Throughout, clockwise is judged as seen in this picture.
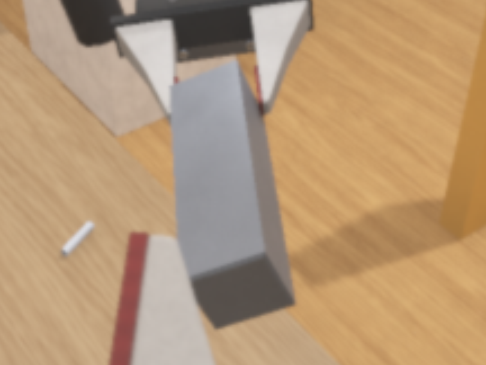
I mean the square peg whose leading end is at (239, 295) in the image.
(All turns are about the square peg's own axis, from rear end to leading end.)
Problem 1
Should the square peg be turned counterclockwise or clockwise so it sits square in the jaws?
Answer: clockwise

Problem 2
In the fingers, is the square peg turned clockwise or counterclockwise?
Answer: counterclockwise
